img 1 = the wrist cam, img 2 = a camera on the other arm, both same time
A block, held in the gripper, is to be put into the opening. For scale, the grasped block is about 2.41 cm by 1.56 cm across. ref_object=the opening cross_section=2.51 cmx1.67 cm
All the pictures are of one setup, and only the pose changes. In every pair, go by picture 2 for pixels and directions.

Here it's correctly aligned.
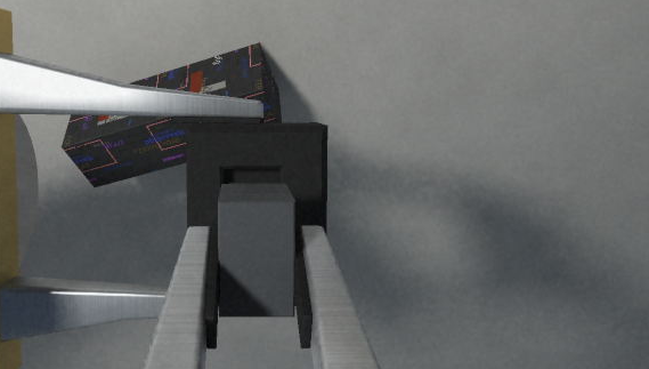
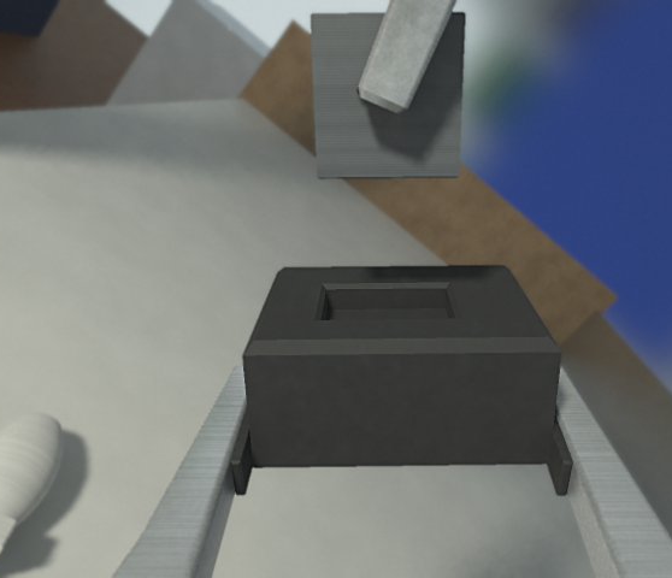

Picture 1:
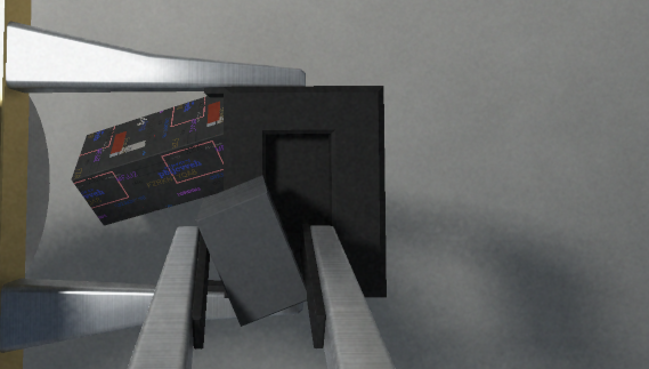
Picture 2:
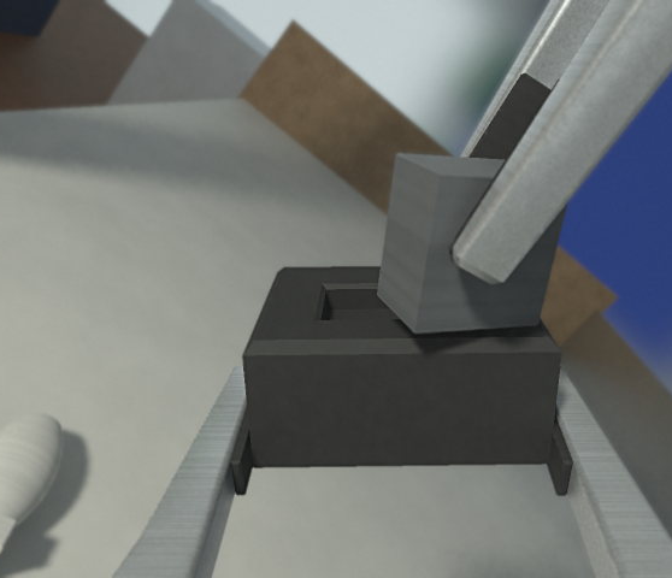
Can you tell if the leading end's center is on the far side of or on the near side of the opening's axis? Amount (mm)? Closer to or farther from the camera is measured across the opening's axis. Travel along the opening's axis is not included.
11.1 mm to the near side
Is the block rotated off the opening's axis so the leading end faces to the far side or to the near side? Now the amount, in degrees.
1 degree to the near side
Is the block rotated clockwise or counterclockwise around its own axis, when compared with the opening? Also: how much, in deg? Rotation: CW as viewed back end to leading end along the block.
22 degrees counterclockwise
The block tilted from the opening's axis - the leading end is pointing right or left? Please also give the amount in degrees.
7 degrees left

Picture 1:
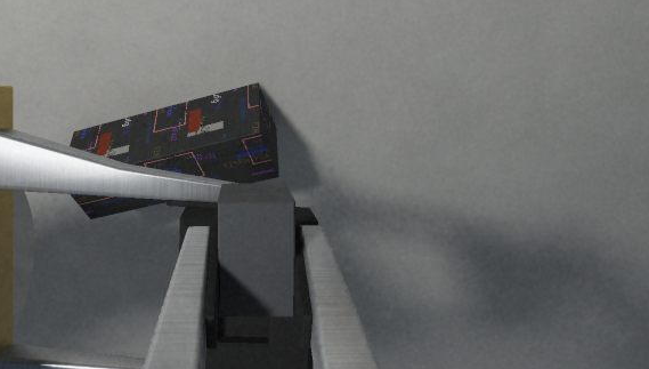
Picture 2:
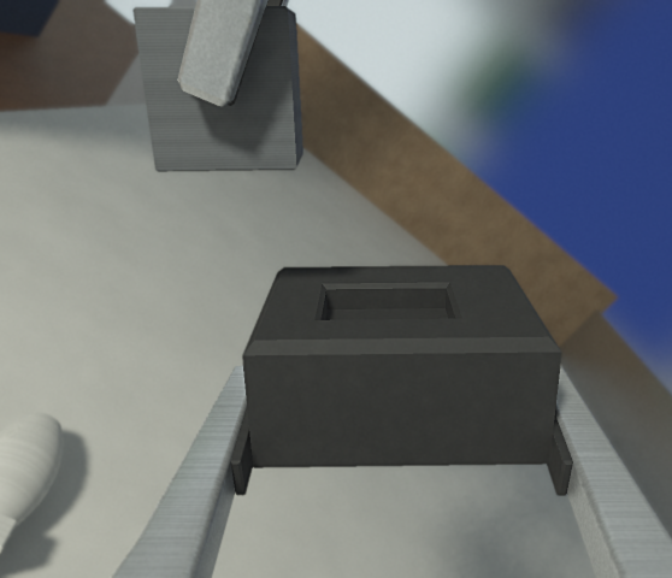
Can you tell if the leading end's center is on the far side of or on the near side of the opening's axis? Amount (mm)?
5.1 mm to the far side
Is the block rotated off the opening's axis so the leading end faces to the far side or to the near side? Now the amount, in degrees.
0 degrees
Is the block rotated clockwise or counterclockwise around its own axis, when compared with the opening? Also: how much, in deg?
2 degrees counterclockwise
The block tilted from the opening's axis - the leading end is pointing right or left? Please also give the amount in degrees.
0 degrees

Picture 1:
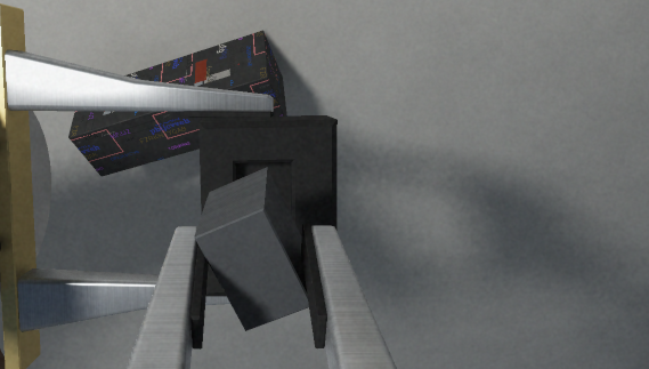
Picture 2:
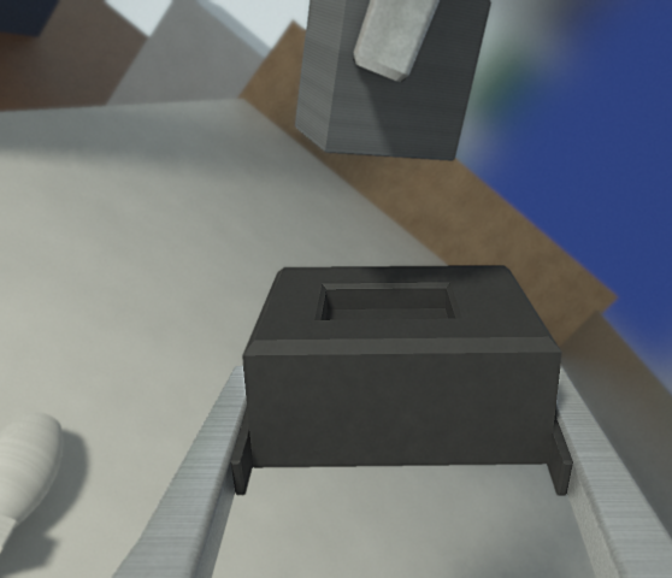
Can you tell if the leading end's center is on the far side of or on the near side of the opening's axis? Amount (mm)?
2.5 mm to the near side
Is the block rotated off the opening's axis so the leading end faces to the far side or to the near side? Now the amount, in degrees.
4 degrees to the far side
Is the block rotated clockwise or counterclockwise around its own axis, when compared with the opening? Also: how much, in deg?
24 degrees counterclockwise
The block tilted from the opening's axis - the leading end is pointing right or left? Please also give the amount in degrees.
10 degrees left
